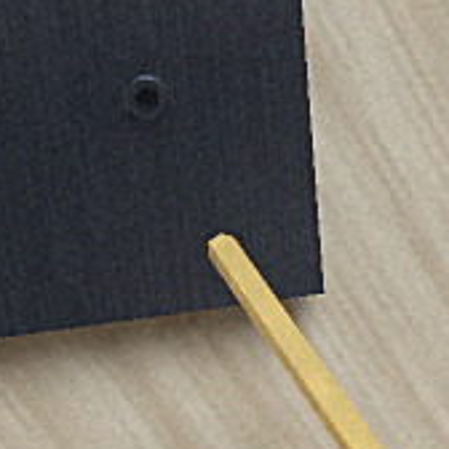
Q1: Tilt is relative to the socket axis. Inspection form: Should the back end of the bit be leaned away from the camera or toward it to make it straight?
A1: The back end should be leaned 19° toward the camera.
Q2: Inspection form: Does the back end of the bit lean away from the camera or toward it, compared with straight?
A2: The back end leans 19° away from the camera.
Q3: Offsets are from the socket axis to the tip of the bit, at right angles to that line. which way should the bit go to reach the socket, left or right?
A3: left
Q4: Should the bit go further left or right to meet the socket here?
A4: left
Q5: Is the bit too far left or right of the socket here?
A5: right
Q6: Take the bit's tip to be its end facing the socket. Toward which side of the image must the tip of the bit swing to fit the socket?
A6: Right
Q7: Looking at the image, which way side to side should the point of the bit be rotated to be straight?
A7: Right
